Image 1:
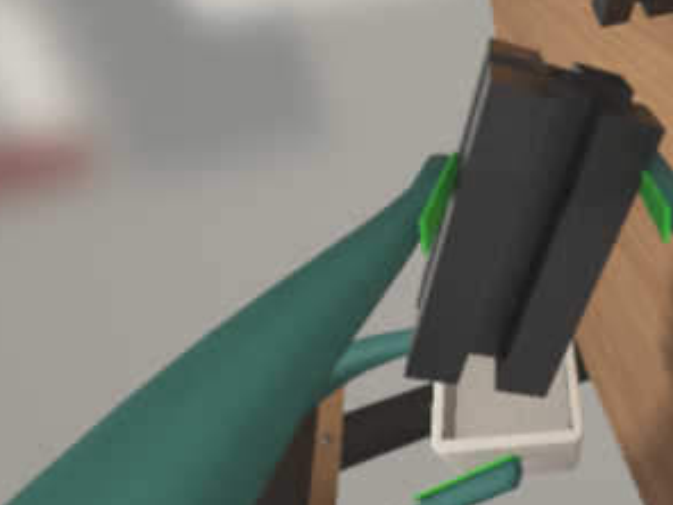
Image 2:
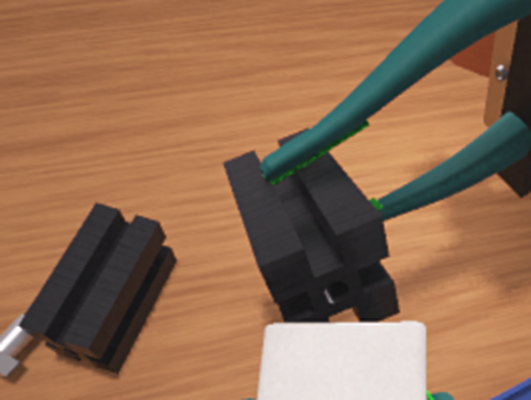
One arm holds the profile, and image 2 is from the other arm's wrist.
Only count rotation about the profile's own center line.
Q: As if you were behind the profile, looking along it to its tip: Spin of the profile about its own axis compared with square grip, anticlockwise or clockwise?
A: Anticlockwise
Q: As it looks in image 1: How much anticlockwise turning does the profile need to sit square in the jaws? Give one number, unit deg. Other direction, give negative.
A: -5
